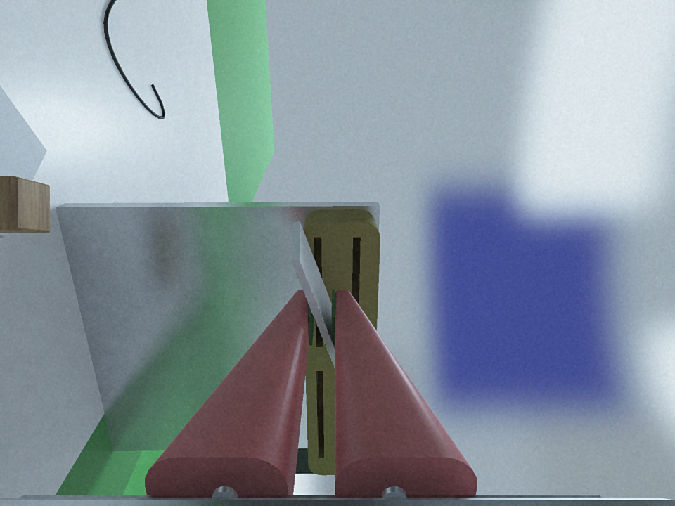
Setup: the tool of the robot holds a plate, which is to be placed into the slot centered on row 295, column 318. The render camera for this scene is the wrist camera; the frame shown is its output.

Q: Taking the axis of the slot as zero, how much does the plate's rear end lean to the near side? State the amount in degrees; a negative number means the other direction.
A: 1
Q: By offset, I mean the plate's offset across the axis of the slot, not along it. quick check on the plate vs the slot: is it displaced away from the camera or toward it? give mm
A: toward the camera, 10.0 mm
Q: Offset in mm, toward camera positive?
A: 10.0 mm
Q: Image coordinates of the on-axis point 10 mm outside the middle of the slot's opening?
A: x=318, y=304
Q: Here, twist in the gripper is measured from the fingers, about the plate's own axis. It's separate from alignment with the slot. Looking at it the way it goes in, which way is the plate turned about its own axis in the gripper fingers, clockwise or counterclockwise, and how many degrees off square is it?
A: 19° counterclockwise
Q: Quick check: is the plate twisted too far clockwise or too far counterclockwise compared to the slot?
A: counterclockwise
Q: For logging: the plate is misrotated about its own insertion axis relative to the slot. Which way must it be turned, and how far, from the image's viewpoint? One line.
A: clockwise 19 degrees
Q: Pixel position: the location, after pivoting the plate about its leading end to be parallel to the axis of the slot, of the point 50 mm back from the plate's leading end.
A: x=315, y=332
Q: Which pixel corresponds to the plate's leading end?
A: x=318, y=277
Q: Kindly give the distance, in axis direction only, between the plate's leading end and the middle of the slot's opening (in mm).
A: 1.2 mm
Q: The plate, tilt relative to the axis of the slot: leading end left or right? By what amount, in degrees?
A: Left, 3°
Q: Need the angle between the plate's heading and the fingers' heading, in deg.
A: 5°
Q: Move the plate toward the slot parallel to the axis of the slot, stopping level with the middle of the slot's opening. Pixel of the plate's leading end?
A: x=318, y=276
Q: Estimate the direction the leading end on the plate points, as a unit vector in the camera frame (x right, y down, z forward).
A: [-0.08, -0.34, 0.94]
